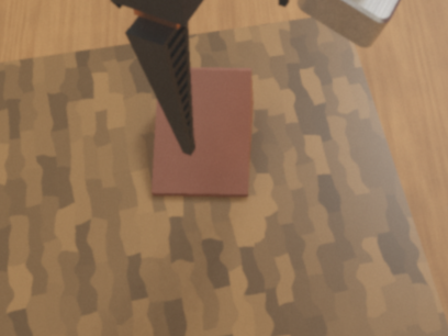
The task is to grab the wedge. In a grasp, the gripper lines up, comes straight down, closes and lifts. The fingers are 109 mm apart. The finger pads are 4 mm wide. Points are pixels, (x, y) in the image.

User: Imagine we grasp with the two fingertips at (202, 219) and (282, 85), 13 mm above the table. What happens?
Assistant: It slips out as the fingers close.
